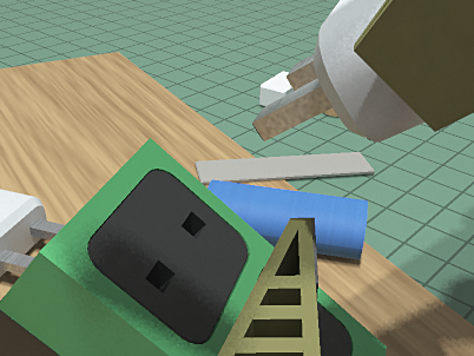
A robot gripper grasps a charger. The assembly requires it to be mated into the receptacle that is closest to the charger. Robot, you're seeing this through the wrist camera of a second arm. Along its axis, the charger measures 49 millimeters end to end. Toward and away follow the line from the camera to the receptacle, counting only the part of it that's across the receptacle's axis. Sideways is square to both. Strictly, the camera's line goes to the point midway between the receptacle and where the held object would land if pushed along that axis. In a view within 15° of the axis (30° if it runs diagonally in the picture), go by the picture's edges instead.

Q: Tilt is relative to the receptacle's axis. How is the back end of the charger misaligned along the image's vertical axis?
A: Tilted down

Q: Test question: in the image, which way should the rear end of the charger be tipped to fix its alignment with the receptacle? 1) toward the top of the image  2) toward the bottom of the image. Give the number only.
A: 1

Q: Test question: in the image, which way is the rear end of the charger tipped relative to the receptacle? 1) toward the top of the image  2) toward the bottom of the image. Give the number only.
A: 2

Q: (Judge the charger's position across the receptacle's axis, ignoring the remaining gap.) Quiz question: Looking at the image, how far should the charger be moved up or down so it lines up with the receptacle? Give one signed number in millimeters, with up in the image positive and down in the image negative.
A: -7 mm

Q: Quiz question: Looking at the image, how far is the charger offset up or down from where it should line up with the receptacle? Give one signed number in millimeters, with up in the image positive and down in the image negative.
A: +7 mm

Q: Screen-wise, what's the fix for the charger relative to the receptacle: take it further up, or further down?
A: Take it further down on the screen.
